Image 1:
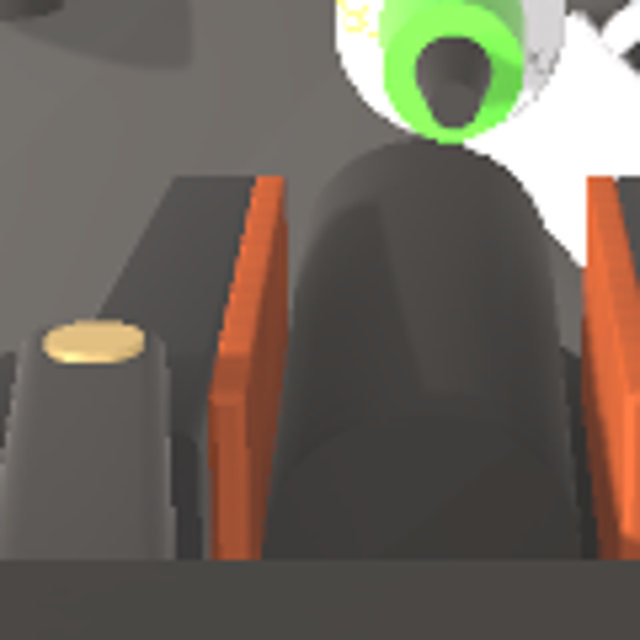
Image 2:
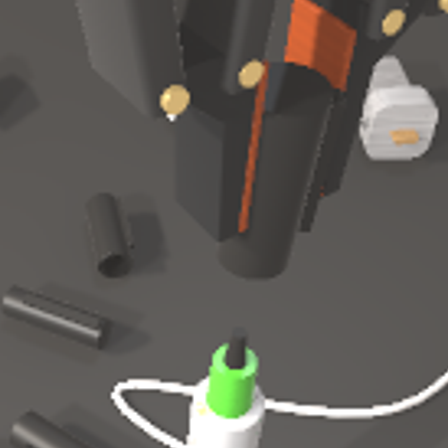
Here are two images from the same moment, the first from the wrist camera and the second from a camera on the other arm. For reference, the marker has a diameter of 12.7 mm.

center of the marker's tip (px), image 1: (453, 106)
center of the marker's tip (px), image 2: (239, 332)
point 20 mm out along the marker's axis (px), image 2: (248, 274)
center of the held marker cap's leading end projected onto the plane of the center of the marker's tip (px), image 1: (426, 139)
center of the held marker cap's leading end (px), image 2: (252, 253)
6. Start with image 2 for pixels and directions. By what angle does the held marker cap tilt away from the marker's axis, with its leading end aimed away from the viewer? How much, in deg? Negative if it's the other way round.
2.7
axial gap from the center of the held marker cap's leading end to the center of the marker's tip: 30.0 mm
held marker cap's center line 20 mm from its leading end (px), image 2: (267, 185)
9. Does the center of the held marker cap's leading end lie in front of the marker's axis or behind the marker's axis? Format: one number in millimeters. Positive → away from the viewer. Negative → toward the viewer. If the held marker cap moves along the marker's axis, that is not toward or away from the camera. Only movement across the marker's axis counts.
-3.3
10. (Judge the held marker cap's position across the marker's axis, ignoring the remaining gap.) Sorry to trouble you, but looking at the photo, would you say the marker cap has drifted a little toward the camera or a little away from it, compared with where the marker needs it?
toward
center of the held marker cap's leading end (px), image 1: (424, 256)
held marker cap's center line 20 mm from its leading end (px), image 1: (423, 376)
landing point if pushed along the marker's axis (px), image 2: (239, 342)
